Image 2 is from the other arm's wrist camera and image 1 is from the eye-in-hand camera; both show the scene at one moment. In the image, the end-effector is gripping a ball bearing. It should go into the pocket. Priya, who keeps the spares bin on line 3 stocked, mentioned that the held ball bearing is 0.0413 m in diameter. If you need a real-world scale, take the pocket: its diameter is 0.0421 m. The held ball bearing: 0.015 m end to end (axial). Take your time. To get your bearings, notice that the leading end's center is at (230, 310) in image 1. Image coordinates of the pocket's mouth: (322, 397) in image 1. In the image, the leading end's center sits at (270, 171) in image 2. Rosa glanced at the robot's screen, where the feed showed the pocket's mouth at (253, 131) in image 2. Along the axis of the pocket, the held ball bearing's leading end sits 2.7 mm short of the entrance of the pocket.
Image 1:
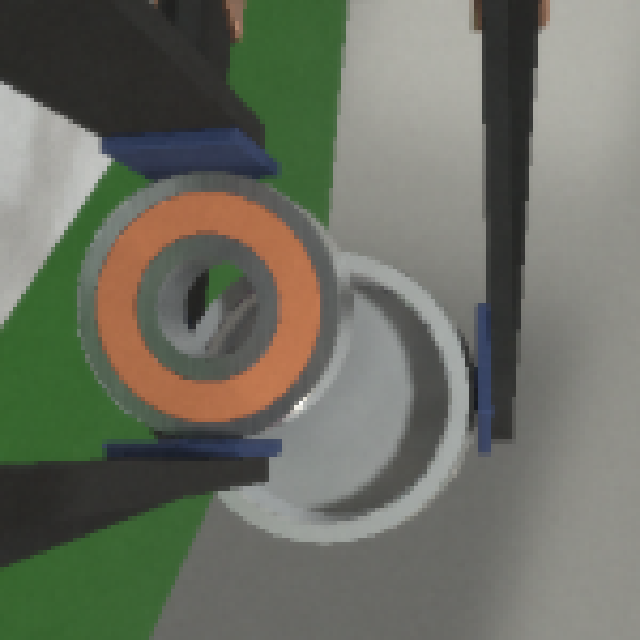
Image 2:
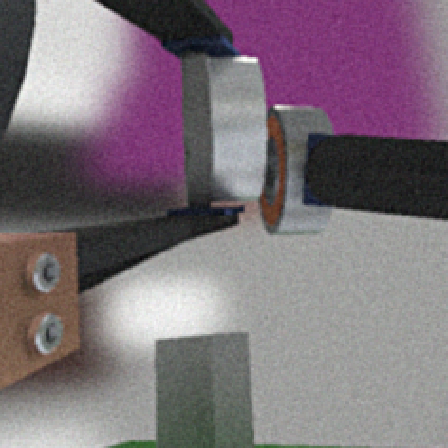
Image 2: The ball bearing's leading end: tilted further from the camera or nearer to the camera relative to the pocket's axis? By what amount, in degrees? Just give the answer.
Nearer, 3°

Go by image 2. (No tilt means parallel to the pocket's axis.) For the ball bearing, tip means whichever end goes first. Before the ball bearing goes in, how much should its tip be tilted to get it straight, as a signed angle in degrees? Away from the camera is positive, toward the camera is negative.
+3°

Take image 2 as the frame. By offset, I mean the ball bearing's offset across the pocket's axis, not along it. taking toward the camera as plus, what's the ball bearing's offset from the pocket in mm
+16 mm

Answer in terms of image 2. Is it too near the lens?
Yes

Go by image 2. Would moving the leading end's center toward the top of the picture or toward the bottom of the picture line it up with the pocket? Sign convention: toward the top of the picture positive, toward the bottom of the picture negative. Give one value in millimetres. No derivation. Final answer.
13

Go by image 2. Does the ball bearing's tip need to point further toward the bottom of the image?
Yes

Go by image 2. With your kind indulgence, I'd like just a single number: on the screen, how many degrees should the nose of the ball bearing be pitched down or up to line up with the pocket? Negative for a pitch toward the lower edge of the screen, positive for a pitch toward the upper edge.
-2°
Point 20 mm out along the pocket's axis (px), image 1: (304, 397)
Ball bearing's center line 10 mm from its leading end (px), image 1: (215, 308)
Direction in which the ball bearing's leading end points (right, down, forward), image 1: [0.11, -0.08, 0.99]
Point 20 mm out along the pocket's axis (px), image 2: (309, 131)
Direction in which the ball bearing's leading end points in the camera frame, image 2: [-0.97, 0.00, -0.24]
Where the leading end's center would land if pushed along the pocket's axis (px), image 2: (262, 171)
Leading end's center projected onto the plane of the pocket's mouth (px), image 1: (234, 311)
